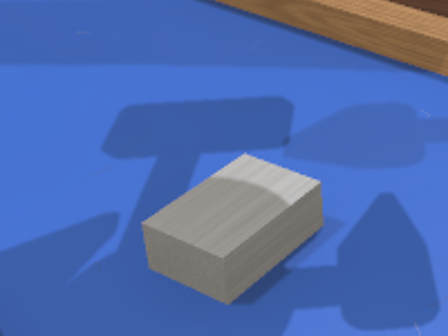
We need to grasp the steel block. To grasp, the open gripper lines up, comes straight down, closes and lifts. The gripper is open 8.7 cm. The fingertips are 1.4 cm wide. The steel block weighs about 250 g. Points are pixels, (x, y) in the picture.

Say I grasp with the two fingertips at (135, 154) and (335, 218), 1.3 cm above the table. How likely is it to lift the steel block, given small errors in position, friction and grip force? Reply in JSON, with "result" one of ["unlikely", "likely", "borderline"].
{"result": "likely"}
